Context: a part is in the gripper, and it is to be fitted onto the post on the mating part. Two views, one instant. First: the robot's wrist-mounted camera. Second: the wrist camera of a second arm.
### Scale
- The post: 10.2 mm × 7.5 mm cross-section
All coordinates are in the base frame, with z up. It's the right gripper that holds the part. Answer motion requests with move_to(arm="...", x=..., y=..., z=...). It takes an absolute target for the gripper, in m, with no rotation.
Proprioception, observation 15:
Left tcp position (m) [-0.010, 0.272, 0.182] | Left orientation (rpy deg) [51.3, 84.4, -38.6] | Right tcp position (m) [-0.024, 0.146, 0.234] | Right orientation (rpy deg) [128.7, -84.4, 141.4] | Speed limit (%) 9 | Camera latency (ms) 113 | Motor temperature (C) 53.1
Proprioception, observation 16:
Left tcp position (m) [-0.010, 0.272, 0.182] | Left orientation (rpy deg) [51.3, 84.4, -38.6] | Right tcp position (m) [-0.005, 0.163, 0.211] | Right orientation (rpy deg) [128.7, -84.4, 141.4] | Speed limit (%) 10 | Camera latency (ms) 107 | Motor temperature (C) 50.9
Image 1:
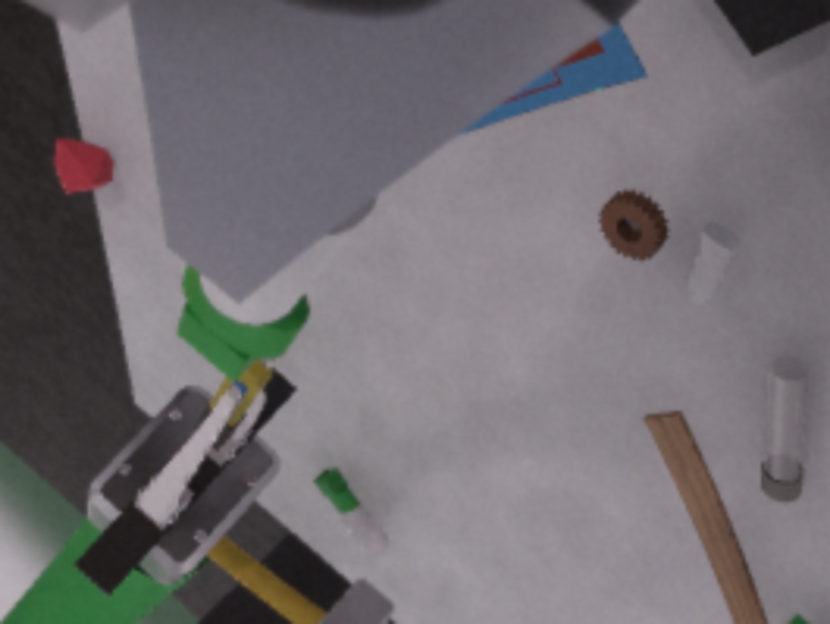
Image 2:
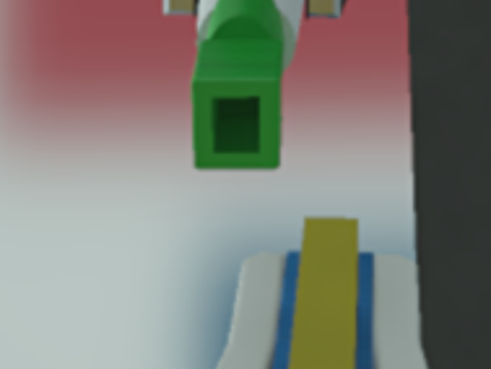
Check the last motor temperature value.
50.9 C

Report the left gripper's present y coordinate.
0.272

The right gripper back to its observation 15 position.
move_to(arm="right", x=-0.024, y=0.146, z=0.234)
